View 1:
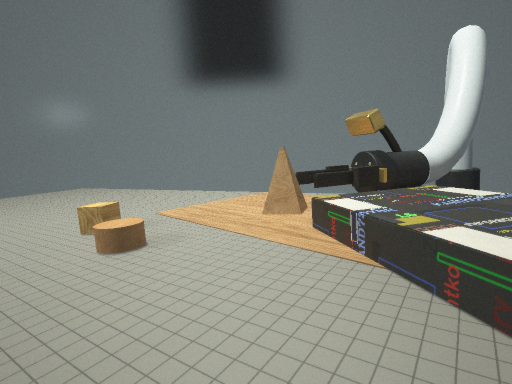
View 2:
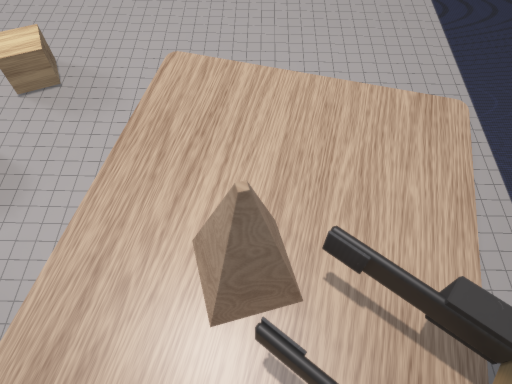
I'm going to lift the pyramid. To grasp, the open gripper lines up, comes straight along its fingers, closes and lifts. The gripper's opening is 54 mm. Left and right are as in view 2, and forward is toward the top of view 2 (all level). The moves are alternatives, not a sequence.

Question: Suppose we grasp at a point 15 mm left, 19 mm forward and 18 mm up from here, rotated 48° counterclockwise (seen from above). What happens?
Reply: It's held firmly, and lifts cleanly.

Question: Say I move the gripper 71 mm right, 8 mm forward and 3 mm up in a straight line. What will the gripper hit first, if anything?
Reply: Nothing

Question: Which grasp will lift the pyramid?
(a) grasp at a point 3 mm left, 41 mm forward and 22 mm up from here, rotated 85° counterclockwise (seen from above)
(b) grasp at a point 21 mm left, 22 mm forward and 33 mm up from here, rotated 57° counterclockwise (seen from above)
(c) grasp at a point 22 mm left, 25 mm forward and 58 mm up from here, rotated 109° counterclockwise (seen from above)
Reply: (b)

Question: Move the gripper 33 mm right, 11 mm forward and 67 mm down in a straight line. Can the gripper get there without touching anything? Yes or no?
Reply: No

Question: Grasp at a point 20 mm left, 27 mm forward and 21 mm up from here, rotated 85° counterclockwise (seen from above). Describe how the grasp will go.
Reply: It slips out as the fingers close.

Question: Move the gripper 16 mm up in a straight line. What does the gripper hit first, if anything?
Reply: Nothing

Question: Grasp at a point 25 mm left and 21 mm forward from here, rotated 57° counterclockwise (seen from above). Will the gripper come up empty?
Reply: No
